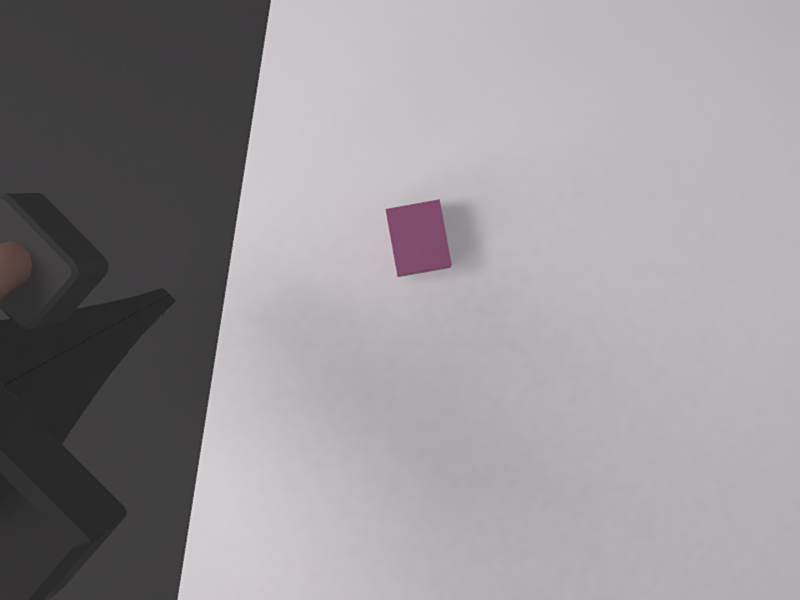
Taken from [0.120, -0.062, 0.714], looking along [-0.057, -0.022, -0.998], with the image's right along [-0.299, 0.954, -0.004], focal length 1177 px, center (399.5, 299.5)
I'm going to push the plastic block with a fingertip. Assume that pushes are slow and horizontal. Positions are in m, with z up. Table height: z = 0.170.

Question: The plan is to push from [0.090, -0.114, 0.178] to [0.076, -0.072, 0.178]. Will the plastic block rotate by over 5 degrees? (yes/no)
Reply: yes
